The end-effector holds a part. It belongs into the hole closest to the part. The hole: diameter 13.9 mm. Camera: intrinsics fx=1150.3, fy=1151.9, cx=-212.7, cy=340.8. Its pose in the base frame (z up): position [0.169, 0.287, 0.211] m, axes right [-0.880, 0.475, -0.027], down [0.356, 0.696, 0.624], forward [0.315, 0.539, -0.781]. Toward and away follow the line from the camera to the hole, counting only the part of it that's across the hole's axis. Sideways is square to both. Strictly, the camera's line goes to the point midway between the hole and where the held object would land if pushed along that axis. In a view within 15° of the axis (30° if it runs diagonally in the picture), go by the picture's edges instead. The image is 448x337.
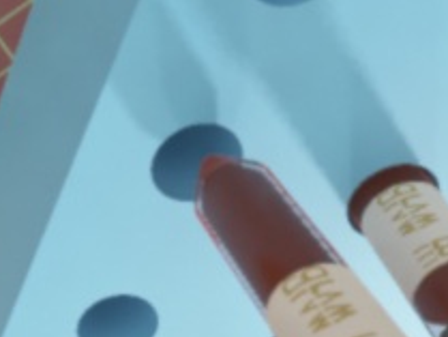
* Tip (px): (210, 163)
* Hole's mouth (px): (196, 163)
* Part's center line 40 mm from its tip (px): (315, 306)
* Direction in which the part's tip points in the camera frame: [-0.03, -0.57, 0.82]
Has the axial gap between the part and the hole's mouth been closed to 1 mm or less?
Yes
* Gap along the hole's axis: 0 mm
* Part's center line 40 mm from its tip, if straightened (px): (293, 322)
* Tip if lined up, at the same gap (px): (196, 164)
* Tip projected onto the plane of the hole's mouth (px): (210, 162)
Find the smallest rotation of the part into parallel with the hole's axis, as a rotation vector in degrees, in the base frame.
[-2, 4, 0]
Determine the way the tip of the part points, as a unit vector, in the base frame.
[0.08, 0.03, -1.00]
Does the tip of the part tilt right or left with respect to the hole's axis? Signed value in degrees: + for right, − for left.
-5
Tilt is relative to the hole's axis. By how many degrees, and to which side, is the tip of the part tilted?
5° to the left
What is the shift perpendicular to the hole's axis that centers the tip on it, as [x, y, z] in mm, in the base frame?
[1.9, -0.9, 0.0]
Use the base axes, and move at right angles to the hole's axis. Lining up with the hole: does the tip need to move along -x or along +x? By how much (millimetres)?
+x, 2 mm
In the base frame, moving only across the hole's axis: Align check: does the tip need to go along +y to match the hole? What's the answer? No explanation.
No
